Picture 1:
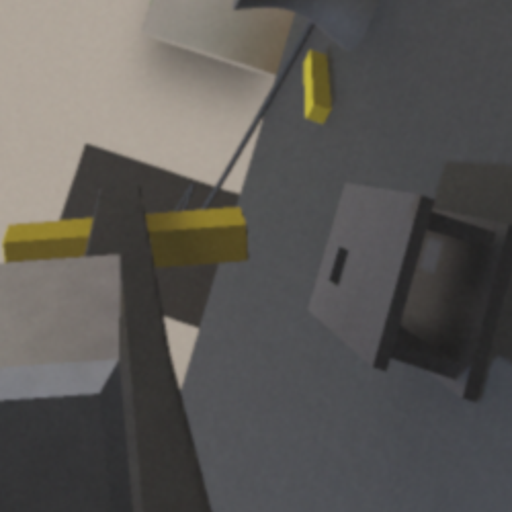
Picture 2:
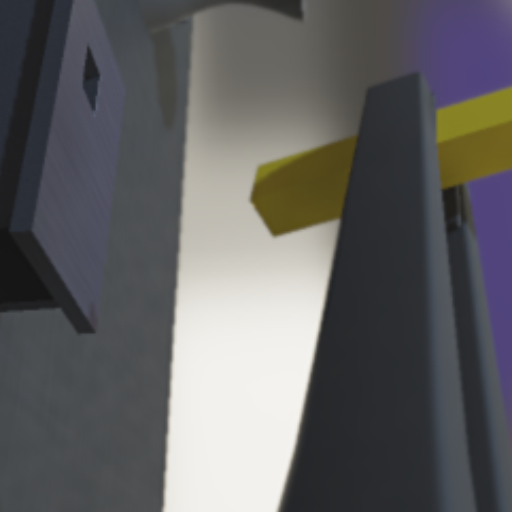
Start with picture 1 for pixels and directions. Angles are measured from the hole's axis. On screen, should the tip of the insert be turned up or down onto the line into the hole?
down
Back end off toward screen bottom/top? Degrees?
Toward screen bottom, 22.6°
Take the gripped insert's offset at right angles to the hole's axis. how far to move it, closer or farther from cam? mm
farther, 23 mm
